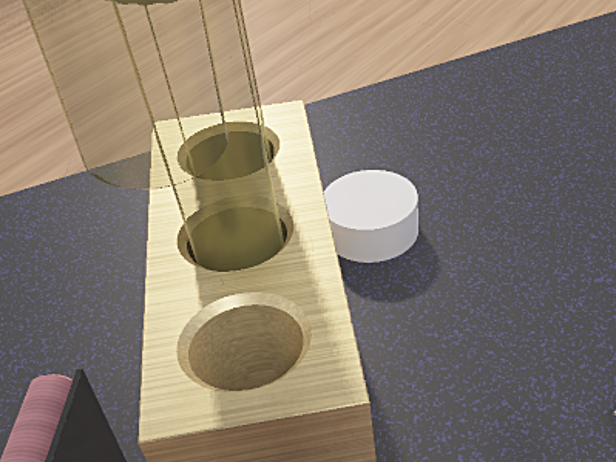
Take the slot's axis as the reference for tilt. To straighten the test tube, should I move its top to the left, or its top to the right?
Top to the left
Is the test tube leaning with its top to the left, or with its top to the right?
Top to the right
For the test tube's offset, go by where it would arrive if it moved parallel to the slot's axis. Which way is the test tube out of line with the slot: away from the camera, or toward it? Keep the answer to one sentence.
It is out of line toward the camera.
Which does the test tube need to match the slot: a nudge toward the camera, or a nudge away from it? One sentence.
It needs a nudge away from the camera.
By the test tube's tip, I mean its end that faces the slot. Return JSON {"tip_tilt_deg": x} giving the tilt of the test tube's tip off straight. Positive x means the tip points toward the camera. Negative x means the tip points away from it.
{"tip_tilt_deg": -2.9}
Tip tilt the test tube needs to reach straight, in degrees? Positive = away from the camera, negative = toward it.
-2.9°
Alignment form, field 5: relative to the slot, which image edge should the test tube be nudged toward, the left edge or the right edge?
Right edge
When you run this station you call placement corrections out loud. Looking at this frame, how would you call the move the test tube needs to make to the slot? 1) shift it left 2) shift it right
2
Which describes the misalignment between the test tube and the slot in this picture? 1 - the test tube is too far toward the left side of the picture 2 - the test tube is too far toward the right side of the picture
1
